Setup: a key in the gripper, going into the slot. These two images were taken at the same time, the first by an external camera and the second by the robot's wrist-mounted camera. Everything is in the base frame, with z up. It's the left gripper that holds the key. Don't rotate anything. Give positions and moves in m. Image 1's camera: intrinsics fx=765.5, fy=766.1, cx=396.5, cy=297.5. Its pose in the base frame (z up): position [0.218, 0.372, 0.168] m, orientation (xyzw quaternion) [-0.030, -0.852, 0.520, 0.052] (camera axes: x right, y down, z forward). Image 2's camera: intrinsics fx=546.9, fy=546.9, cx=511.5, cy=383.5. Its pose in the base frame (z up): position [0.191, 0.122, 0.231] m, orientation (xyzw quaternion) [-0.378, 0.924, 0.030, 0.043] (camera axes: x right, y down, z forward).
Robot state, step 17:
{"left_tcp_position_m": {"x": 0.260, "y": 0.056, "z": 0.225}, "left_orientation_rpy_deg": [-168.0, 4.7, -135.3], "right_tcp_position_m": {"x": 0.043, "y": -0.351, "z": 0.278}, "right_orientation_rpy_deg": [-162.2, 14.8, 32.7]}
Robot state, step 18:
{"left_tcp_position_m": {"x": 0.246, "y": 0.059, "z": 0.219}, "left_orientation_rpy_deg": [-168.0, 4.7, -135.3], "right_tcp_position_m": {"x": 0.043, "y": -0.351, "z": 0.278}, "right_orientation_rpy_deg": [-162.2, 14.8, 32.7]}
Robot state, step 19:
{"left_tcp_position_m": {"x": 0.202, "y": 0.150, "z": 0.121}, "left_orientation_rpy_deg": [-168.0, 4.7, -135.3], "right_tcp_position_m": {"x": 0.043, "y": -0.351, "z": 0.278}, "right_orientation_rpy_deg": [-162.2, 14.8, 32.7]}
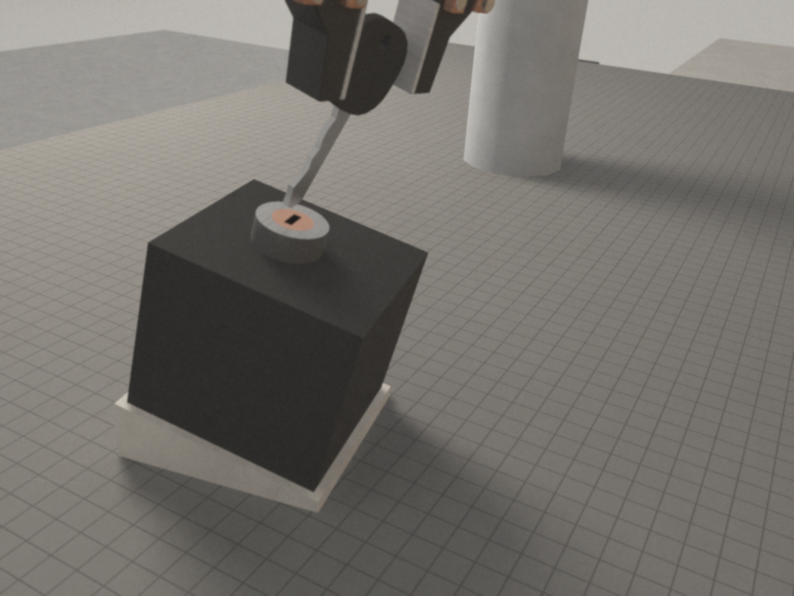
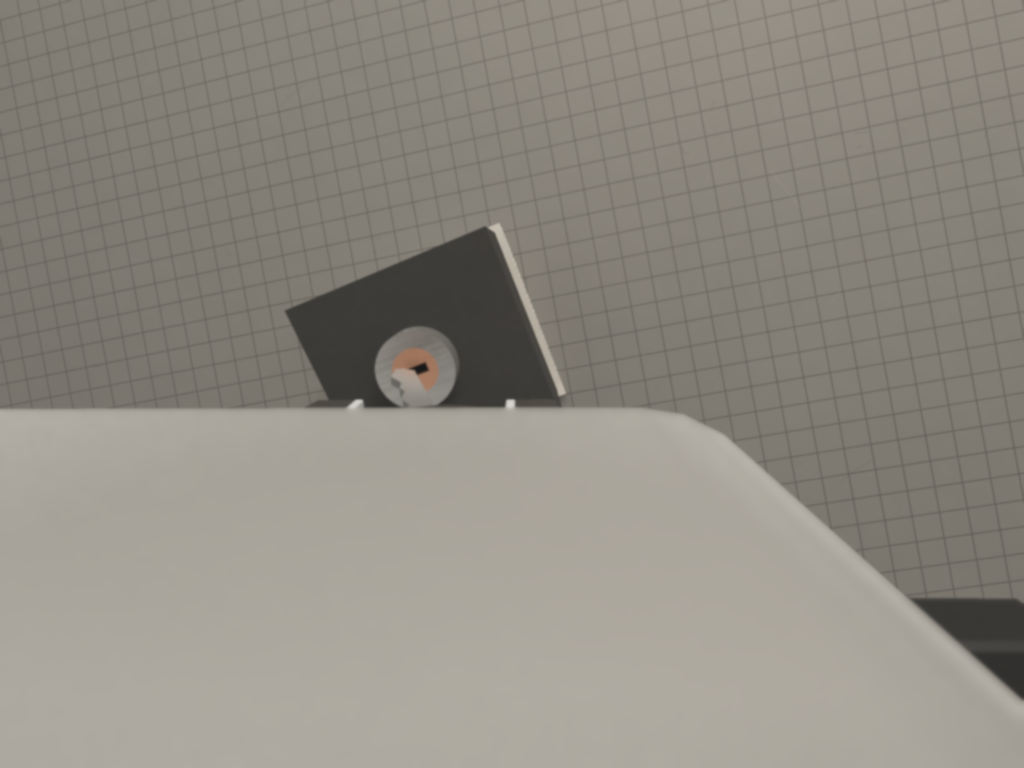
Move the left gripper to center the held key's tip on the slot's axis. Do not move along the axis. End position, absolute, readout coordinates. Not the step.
{"x": 0.199, "y": 0.148, "z": 0.121}
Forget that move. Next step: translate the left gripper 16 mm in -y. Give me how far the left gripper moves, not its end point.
{"x": 0.000, "y": -0.016, "z": 0.000}
